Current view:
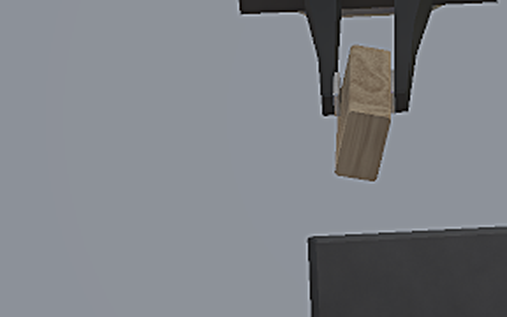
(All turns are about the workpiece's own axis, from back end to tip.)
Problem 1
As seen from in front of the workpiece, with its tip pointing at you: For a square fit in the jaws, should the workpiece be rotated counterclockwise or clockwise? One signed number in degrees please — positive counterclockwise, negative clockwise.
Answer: 15
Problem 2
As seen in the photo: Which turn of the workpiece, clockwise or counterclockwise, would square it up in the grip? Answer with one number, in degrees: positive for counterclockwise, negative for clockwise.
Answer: 15
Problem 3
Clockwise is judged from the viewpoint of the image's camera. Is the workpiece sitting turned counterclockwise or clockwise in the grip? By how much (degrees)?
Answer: Clockwise, 15 degrees
